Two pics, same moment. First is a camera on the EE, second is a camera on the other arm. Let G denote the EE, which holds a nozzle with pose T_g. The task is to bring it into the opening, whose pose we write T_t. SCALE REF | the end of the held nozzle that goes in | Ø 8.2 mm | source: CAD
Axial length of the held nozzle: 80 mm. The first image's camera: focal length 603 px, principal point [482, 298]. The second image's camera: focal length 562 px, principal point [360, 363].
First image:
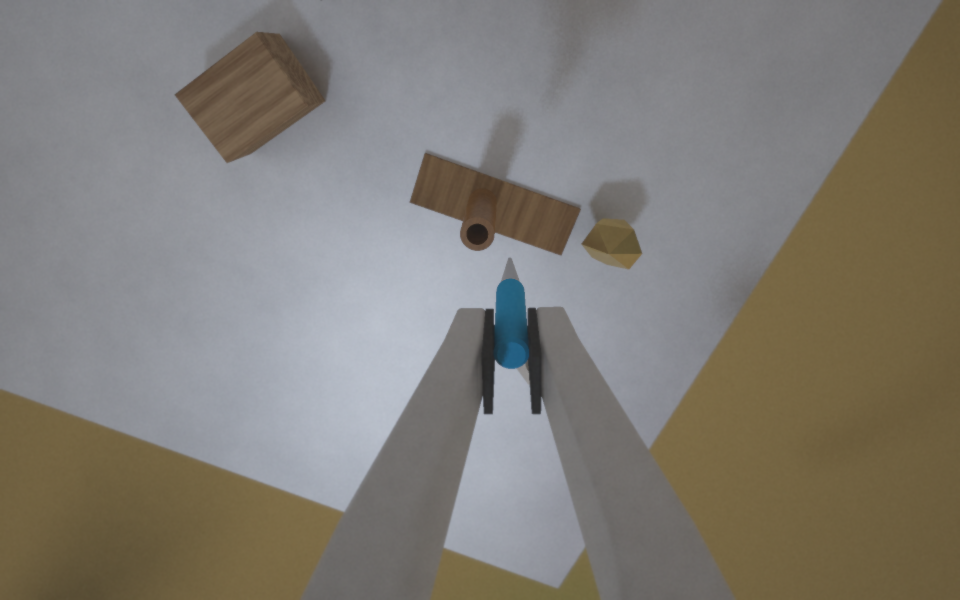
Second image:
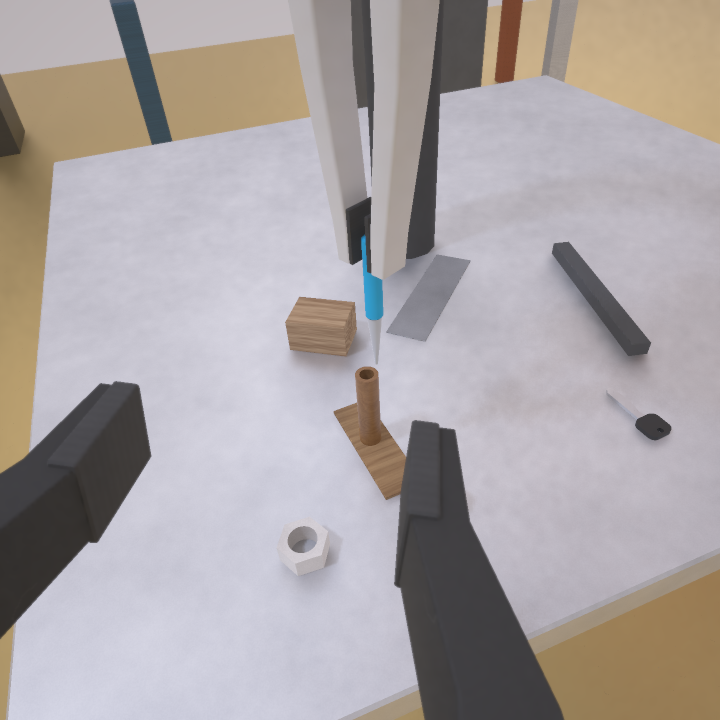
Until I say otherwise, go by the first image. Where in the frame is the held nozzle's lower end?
[509, 259]
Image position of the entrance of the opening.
[477, 234]
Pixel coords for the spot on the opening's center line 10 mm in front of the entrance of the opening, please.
[476, 241]
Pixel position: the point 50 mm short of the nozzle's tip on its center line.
[510, 310]
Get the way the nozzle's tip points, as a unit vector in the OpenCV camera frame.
[0.04, -0.37, 0.93]
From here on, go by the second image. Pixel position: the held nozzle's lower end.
[376, 363]
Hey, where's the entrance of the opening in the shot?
[366, 374]
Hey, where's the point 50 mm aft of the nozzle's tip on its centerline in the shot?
[373, 289]
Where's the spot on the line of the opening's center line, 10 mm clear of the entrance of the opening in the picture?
[366, 361]
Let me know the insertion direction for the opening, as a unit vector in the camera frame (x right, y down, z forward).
[0.05, 0.75, 0.66]
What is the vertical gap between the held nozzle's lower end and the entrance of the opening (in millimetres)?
19 mm
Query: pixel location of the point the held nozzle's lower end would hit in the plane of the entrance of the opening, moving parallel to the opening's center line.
[377, 388]
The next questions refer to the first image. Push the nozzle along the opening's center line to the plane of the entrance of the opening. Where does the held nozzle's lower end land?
[509, 244]
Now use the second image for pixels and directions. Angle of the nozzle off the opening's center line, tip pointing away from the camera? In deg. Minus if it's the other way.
0
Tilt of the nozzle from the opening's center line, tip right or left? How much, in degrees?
0°
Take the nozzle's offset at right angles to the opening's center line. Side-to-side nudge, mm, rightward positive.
-6 mm
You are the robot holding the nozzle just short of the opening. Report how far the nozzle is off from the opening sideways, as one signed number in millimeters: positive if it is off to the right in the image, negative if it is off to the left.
+6 mm
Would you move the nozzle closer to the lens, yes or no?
No
